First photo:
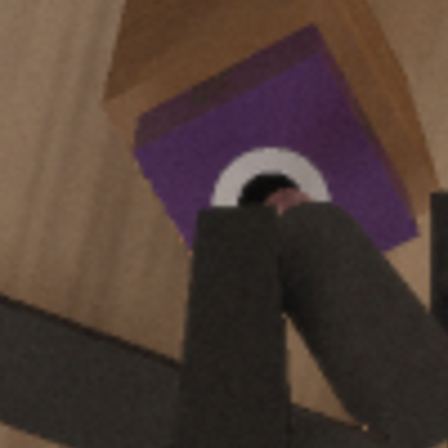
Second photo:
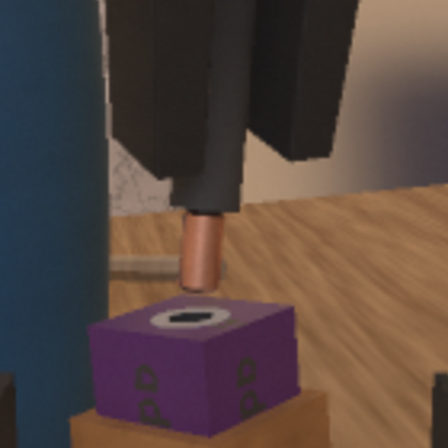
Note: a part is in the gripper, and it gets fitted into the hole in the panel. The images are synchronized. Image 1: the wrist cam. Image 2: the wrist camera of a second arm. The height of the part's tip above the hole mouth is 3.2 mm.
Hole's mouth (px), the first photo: [271, 203]
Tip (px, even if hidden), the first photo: [286, 215]
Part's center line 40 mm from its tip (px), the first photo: [397, 374]
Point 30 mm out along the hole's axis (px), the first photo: [277, 323]
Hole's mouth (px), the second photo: [190, 317]
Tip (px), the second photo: [198, 292]
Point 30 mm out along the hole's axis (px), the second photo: [171, 87]
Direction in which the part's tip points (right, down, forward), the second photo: [-0.08, 0.99, 0.11]
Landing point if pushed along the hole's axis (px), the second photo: [200, 316]
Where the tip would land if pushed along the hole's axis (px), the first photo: [285, 204]
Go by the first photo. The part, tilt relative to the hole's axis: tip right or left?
Left
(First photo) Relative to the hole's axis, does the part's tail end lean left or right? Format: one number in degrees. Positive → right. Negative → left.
10
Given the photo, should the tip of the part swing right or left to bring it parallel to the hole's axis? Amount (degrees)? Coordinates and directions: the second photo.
Right, 9°
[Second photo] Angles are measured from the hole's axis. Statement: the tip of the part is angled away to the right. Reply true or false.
false
